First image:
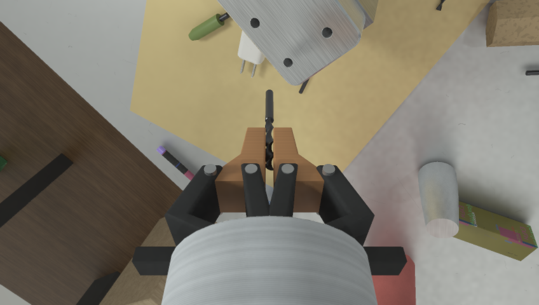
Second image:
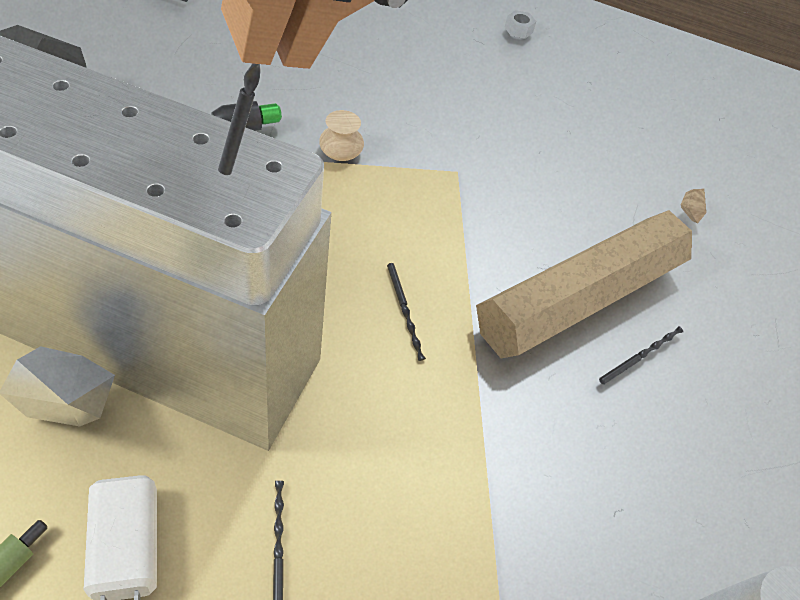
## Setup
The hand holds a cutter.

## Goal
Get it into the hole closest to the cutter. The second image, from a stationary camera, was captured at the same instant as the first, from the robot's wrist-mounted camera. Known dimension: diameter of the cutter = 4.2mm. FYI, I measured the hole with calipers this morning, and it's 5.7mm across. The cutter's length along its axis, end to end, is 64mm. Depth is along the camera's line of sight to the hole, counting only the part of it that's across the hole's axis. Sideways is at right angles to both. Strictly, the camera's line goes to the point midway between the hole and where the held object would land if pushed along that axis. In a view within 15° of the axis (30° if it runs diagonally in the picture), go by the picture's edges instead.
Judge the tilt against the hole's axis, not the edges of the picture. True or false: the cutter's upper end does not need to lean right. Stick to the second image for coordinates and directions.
true
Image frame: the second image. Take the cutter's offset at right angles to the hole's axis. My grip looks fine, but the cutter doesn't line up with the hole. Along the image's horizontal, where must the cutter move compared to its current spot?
To the right of it.
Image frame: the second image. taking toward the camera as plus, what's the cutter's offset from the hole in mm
+6.0 mm
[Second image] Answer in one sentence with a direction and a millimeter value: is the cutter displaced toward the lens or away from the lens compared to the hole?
It is displaced 6.0 mm toward the lens.
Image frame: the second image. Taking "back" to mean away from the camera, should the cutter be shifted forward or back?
back
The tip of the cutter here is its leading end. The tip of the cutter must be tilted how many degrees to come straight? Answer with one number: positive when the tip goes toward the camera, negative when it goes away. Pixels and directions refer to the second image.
-6°
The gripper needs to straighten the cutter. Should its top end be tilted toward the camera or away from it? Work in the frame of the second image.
toward
